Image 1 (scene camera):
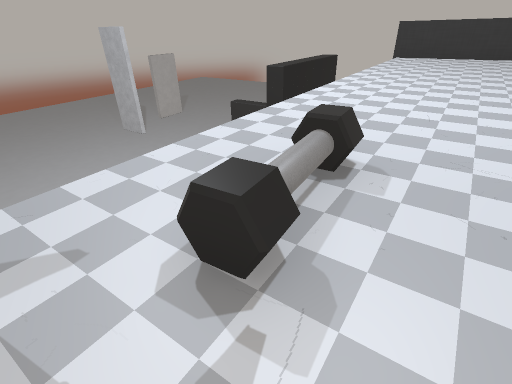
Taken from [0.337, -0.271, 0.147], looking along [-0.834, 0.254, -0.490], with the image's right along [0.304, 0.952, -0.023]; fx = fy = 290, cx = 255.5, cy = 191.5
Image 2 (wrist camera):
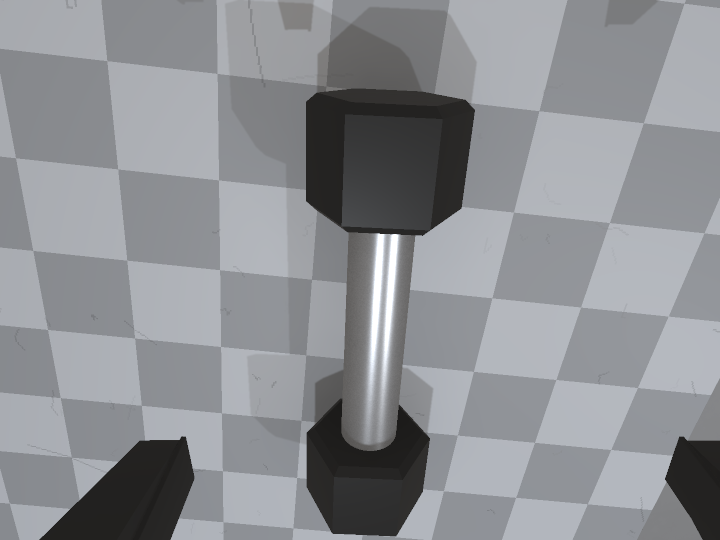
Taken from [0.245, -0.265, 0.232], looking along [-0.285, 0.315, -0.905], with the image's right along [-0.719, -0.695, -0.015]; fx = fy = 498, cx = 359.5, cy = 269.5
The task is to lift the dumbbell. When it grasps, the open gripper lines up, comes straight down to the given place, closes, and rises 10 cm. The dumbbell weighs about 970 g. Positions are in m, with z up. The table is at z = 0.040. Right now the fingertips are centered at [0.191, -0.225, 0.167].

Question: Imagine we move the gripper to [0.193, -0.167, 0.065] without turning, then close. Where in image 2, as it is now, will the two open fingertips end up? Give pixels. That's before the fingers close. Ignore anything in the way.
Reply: [182, 335] and [392, 334]

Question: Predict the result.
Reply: A finger hits the dumbbell on the way in.

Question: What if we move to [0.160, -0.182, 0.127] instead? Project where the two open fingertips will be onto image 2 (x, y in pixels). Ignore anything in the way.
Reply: [234, 484] and [519, 485]
